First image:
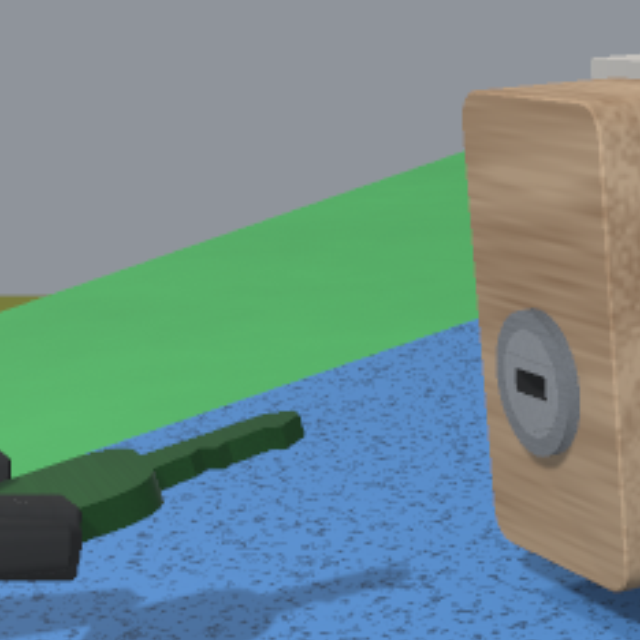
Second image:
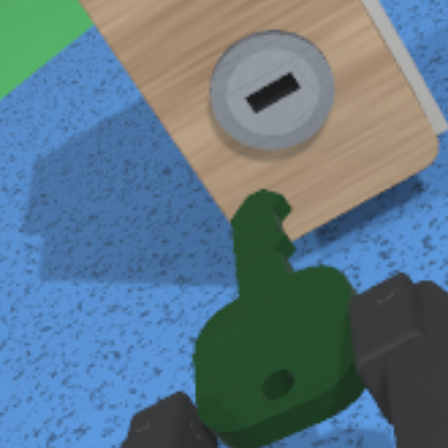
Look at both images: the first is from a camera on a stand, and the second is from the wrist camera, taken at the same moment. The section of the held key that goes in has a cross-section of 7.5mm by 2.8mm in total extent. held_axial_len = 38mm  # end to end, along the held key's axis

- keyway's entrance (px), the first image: (530, 384)
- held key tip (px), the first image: (299, 423)
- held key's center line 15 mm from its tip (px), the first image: (177, 464)
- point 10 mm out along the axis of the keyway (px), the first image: (457, 397)
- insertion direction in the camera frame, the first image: [0.83, -0.21, 0.51]
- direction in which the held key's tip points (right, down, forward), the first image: [0.86, -0.35, 0.36]
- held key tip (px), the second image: (260, 199)
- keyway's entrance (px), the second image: (272, 92)
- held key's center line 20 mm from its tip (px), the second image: (274, 305)
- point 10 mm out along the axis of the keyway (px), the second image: (279, 118)
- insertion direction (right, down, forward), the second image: [-0.12, -0.47, 0.87]
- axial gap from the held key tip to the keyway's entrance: 28 mm
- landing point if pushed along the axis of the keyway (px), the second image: (245, 115)
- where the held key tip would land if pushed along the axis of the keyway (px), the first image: (511, 384)

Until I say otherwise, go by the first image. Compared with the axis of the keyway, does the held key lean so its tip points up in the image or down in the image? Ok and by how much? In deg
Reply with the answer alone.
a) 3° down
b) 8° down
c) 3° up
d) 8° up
d

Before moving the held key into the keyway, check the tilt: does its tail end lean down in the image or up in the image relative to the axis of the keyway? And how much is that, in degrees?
8° down

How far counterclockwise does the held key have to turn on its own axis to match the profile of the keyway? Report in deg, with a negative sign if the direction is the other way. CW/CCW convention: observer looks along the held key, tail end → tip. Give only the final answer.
0

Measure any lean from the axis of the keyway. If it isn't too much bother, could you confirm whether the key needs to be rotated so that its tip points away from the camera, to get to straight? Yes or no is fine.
Yes

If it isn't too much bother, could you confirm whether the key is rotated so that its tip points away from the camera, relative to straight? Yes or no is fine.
No

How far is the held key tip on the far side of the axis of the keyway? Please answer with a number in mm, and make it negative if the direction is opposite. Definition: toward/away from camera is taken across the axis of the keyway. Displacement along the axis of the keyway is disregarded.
5

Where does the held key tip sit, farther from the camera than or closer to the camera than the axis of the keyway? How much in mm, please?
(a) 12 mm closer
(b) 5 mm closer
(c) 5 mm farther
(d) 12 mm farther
c

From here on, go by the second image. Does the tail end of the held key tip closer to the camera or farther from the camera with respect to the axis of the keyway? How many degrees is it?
12° farther
